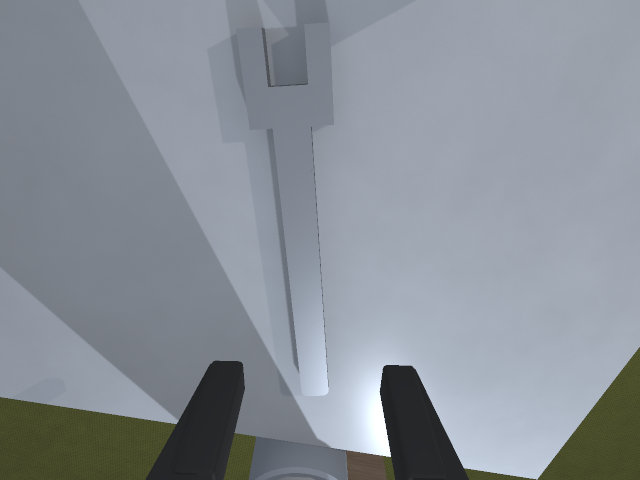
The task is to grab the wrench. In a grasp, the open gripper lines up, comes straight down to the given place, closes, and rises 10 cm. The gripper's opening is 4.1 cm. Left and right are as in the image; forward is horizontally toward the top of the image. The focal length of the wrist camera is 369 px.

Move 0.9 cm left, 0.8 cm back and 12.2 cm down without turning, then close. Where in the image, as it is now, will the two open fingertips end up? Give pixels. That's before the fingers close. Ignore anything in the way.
(267, 232) and (335, 234)

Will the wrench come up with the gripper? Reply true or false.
true

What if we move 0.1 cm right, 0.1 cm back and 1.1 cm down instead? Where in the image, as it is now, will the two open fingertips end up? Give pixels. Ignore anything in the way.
(255, 351) and (380, 354)

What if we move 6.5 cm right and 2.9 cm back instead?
(446, 441) and (568, 444)

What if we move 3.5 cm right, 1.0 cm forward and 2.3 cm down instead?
(355, 303) and (474, 306)

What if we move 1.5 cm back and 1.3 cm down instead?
(255, 379) and (372, 381)
